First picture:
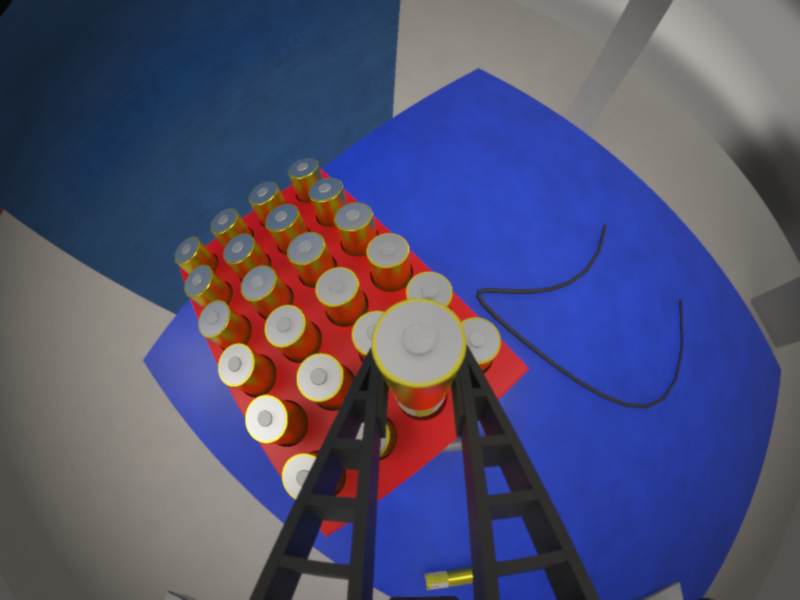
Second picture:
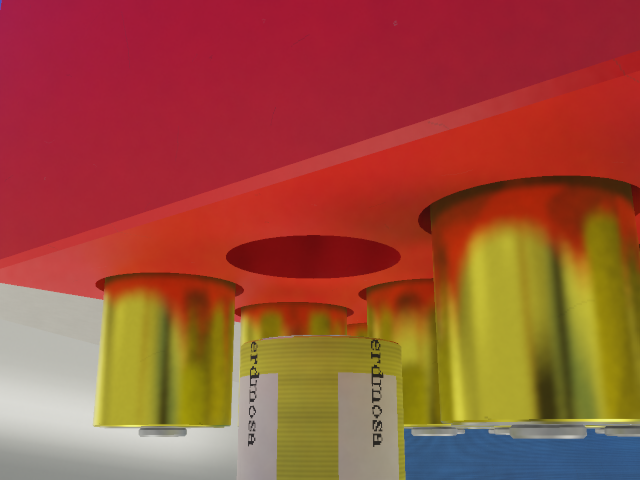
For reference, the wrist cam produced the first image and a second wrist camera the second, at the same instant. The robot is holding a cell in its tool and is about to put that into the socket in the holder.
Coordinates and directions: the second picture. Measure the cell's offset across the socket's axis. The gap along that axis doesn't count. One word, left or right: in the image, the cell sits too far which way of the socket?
right
